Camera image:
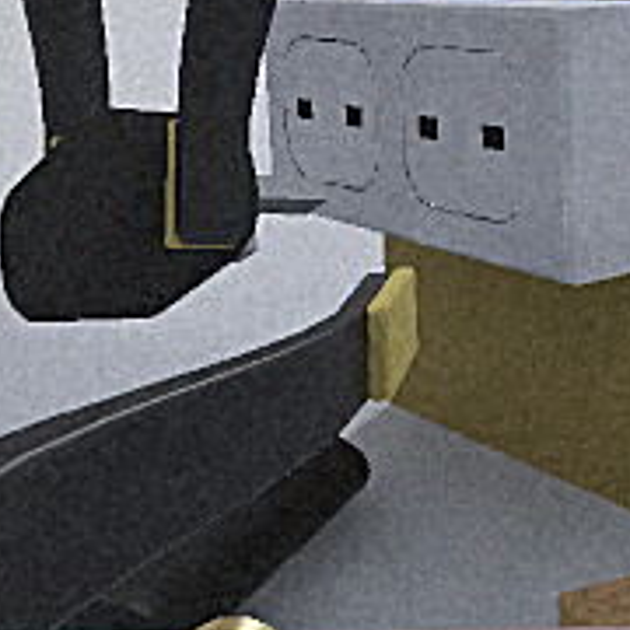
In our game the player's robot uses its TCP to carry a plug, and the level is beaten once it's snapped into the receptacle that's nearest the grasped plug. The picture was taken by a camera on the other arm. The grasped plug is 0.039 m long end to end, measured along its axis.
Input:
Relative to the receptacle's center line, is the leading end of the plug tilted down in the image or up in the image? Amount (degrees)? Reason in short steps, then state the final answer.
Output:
Leading end at [282, 221]
30 mm back along its center line: [112, 218]
If it were straight, that would be at [105, 251]
The difference has a component of 32.2 px up in the image
At about 6.49 px/mm, that's 32.2 / 6.49 = 5.0 mm
Its rear end leans asin(5.0 / 30) = 10° that way, so its leading end points down in the image
=> Down, 10°
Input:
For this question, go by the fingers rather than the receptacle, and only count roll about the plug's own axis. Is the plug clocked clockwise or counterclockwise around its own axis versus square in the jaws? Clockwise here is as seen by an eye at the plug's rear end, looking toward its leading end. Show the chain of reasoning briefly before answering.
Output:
Across its leading end, its midline runs from [280, 211] to [284, 232]
Square in the fingers, that would run from [282, 210] to [281, 233]
So it's rolled about 22° counterclockwise
=> Counterclockwise
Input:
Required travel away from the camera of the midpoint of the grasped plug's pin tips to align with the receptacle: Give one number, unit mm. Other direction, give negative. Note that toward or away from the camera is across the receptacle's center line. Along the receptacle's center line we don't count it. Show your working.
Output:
Leading end at [282, 221], receptacle at [459, 132]
Gap along the axis ≈ 44.4 mm
Pushed straight in, it lands at [493, 186]
Its miss has a component of 25.1 px toward the camera
Scale that way ≈ 2.96 px/mm
Offset = 25.1 / 2.96 = 8.5 mm
=> 8.5
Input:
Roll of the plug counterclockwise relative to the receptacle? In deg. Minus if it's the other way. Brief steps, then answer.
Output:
Across its leading end, its midline runs from [280, 211] to [284, 232]
Matched to the receptacle, that would run from [283, 210] to [281, 233]
So it's rolled about 30° counterclockwise
=> 30
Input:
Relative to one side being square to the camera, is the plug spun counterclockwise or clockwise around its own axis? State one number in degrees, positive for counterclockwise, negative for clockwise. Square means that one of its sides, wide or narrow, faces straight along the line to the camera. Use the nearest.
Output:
23
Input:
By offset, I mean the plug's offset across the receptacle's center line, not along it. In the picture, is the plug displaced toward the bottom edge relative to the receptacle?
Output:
Yes
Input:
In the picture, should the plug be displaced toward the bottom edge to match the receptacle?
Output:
No
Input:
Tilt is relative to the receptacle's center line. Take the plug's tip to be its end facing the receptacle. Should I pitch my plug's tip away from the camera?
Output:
No.
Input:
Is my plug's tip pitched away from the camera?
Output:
Yes.
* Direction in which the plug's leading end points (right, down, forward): [0.68, 0.06, 0.73]
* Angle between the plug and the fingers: 90°
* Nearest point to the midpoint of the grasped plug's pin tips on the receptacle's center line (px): [250, 160]
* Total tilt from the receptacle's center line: 11°
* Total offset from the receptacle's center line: 14.1 mm
